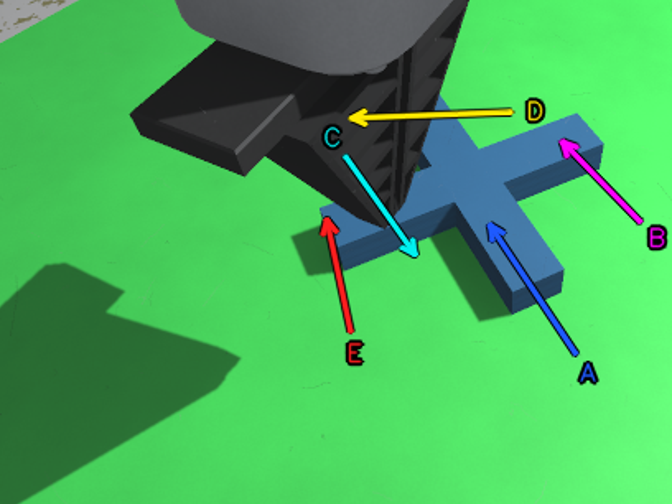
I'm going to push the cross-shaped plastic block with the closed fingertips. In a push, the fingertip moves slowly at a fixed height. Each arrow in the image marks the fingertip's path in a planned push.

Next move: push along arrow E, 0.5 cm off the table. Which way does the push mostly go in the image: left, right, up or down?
up

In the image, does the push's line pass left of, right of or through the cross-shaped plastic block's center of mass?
Left of it

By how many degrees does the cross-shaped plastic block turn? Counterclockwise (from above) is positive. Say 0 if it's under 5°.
-24
